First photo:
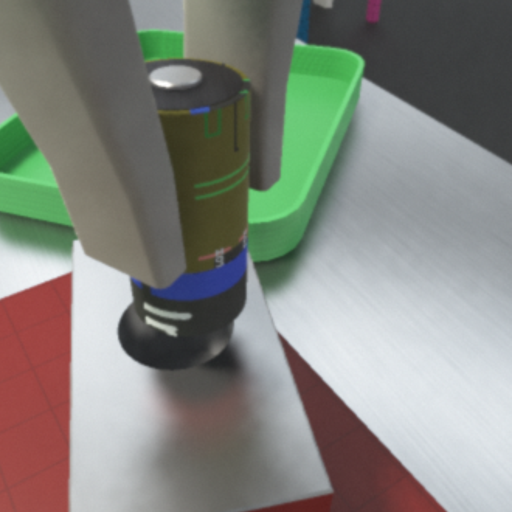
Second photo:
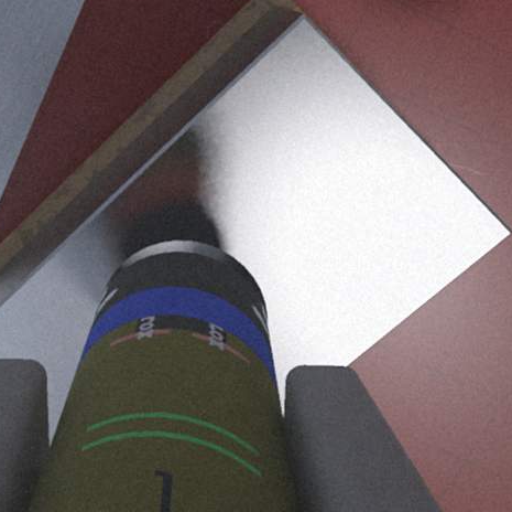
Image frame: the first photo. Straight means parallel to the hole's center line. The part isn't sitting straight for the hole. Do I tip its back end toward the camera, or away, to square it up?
Toward
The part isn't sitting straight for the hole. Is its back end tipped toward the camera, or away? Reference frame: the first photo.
Away
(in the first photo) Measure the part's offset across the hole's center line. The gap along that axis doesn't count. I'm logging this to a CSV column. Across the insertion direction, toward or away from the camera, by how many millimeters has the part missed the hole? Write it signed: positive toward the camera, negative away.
3
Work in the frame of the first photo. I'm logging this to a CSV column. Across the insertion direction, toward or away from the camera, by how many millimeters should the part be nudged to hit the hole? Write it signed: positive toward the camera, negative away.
-3
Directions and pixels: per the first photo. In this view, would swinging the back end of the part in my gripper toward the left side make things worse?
No
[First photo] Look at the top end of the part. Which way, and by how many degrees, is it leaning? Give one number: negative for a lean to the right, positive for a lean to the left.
-2°
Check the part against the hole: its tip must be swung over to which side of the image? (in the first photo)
Right
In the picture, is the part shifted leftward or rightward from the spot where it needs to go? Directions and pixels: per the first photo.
It's shifted rightward.
